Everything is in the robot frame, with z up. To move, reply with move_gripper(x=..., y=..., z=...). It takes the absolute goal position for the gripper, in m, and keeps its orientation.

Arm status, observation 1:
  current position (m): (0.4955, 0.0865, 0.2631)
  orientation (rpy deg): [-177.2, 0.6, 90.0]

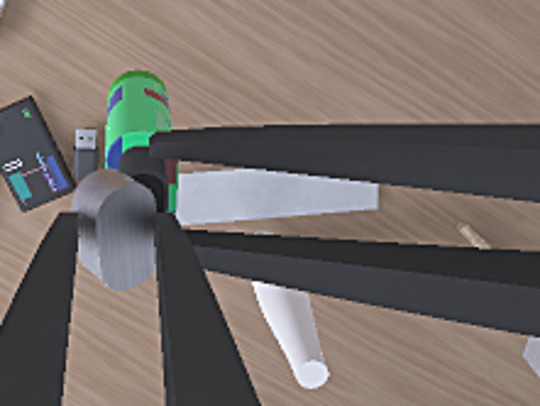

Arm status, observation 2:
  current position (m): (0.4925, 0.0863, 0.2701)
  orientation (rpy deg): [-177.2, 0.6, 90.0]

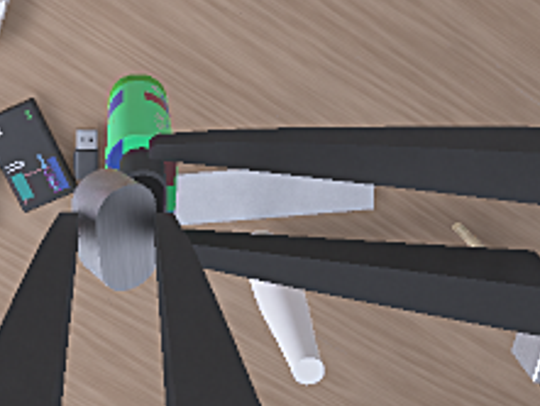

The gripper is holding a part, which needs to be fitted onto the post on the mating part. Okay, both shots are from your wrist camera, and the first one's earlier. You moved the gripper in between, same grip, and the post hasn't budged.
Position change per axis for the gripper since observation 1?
(-0.0030, -0.0002, 0.0070)
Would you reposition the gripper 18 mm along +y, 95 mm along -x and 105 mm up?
move_gripper(x=0.3975, y=0.1043, z=0.3751)
